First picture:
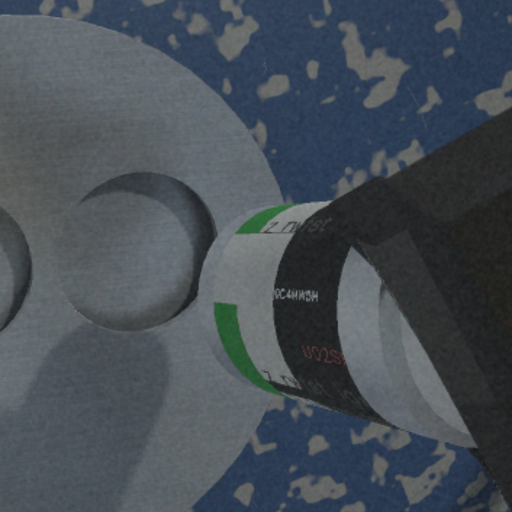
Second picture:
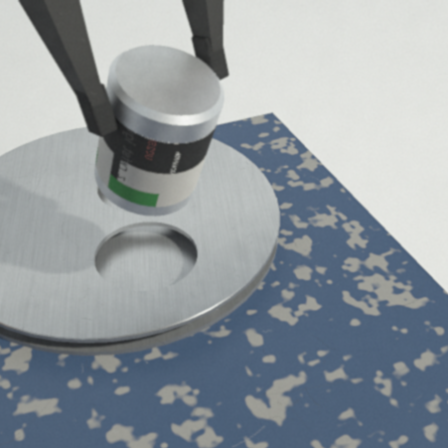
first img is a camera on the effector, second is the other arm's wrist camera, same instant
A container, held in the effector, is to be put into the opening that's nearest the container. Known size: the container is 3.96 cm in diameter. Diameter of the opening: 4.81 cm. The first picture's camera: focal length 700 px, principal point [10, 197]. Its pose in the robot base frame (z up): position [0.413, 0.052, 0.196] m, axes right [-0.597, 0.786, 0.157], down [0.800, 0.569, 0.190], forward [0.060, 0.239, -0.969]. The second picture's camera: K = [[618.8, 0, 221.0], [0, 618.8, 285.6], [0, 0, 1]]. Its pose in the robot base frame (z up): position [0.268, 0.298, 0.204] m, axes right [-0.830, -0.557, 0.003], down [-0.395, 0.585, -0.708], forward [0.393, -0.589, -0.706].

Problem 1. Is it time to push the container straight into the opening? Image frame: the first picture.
No. Swing the container's rear end 11 deg left and 15 deg toward the bottom of the picture, pivoting on its leading end. Shift the container 12.2 mm left and 3.8 mm toward the bottom of the picture. Then slide it straight in.
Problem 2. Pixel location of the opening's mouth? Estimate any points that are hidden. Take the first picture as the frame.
[139, 255]
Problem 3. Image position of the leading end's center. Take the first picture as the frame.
[270, 297]
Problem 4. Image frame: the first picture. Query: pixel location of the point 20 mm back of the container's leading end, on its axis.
[340, 304]
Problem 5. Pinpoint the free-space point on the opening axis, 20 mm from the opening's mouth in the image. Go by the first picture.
[165, 275]
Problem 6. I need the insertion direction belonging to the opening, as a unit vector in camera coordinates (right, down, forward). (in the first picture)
[-0.16, -0.19, 0.97]
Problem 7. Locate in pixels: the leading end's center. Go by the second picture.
[144, 180]
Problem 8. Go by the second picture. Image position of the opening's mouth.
[146, 254]
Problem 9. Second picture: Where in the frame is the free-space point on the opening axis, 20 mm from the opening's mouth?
[142, 220]
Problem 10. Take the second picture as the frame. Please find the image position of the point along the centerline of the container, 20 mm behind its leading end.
[153, 143]
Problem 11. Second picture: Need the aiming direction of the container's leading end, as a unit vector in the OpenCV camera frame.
[-0.26, 0.55, 0.79]
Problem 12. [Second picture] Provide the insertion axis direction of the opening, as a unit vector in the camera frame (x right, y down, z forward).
[0.00, 0.71, 0.71]
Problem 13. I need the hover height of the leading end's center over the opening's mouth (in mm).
49.8
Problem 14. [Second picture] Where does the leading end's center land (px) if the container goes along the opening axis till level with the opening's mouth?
[153, 272]
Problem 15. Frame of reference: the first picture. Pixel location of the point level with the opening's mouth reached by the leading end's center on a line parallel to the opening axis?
[180, 240]
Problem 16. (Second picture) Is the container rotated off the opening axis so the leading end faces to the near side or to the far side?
far side
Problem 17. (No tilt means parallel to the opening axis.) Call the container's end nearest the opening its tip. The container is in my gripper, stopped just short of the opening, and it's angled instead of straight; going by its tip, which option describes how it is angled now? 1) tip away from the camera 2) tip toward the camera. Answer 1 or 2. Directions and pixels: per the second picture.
1
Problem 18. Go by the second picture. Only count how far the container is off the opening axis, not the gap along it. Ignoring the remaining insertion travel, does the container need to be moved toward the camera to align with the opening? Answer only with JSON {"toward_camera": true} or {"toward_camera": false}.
{"toward_camera": false}
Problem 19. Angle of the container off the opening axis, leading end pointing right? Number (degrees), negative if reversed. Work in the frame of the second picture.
-13
